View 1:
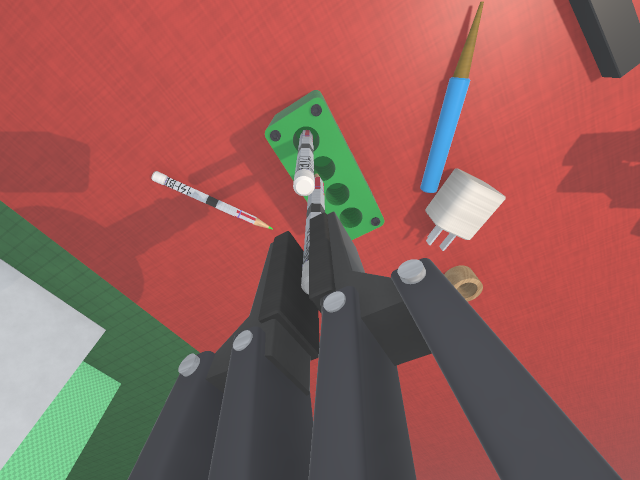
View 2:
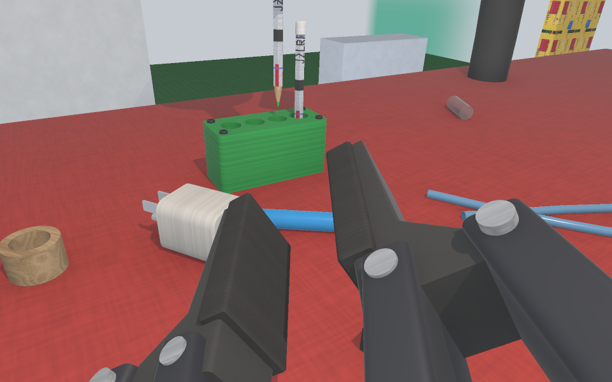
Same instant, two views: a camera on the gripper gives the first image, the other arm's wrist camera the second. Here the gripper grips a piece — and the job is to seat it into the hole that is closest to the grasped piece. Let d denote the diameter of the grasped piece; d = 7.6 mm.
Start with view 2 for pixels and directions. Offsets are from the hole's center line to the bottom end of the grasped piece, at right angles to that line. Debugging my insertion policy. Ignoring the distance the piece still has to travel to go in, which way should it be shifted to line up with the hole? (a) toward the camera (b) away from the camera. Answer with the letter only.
a

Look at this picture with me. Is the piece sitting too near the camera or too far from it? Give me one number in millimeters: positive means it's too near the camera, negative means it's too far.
-3.7 mm
